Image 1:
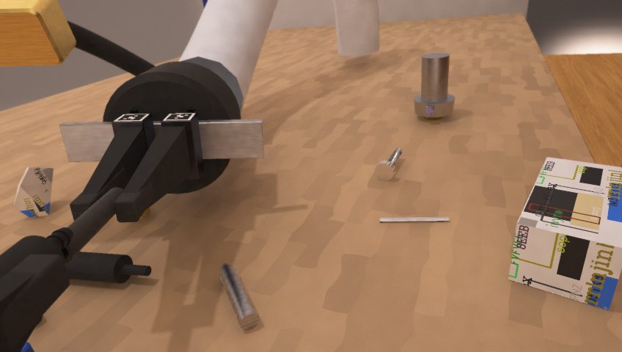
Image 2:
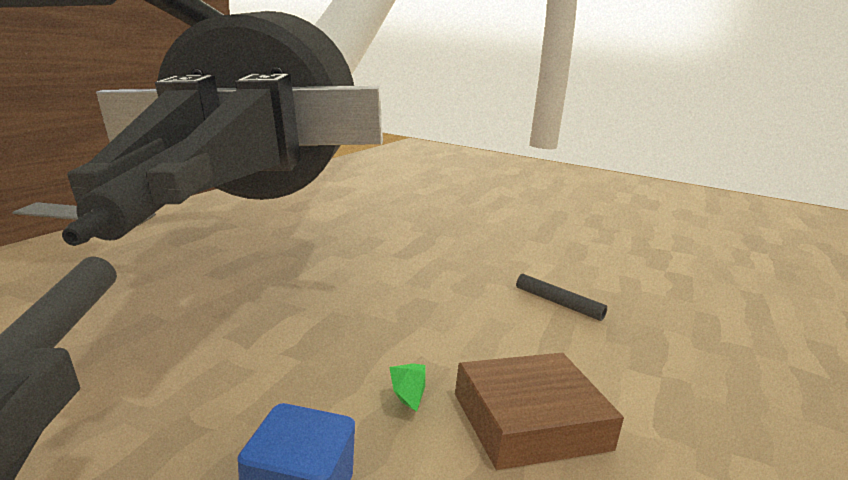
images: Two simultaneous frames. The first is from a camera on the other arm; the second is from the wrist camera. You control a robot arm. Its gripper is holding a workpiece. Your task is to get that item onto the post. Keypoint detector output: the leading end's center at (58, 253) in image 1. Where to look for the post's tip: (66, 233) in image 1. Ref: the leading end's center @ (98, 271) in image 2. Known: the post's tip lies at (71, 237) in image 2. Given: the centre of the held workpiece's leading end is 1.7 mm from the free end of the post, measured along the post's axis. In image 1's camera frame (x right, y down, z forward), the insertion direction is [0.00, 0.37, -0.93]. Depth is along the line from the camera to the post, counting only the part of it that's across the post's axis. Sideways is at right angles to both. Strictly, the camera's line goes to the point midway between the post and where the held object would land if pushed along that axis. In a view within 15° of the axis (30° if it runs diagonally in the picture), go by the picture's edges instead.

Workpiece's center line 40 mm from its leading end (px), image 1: (110, 203)
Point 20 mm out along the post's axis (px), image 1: (98, 205)
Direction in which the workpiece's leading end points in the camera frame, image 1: [0.06, 0.33, -0.94]
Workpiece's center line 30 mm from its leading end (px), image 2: (15, 353)
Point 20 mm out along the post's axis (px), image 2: (7, 278)
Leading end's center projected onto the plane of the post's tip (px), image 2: (102, 268)
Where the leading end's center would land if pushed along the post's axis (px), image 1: (55, 256)

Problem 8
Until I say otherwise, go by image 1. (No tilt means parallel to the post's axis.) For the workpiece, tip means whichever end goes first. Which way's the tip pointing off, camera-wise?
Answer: Toward the camera.

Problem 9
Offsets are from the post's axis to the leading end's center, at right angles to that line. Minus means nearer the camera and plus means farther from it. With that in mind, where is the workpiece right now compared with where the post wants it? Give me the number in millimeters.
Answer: +9.3 mm
